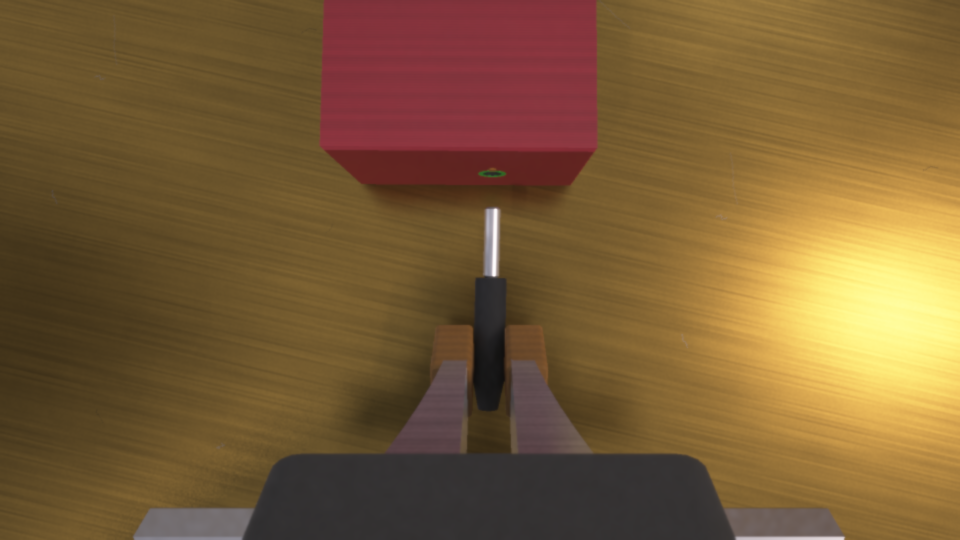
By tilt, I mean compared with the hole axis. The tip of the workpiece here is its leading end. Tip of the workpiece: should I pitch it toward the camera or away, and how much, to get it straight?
Away, 3°
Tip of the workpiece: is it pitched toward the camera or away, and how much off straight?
Toward, 3°
